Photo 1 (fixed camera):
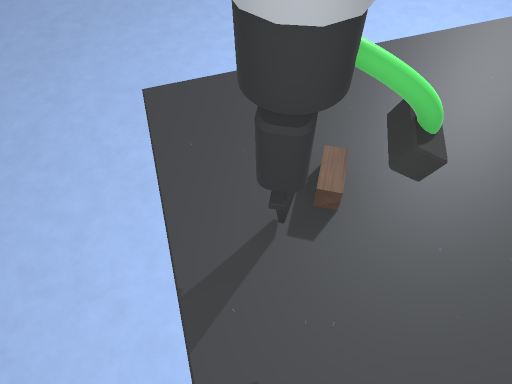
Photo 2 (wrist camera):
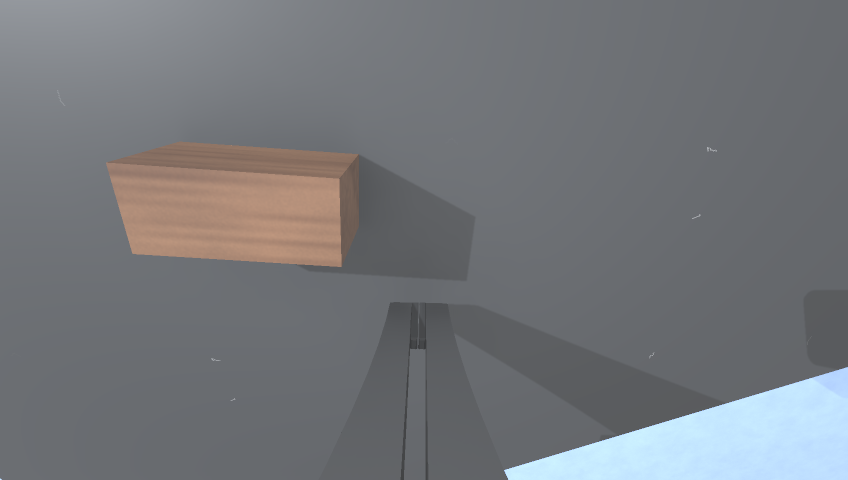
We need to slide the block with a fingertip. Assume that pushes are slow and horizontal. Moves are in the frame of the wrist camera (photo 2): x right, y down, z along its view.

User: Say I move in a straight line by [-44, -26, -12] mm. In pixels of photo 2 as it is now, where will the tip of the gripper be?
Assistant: [269, 226]

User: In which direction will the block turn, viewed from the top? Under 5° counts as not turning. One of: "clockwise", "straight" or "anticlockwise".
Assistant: straight

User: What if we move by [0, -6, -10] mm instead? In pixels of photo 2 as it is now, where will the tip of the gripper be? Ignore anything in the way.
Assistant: [418, 293]

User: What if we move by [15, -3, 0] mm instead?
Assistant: [465, 297]
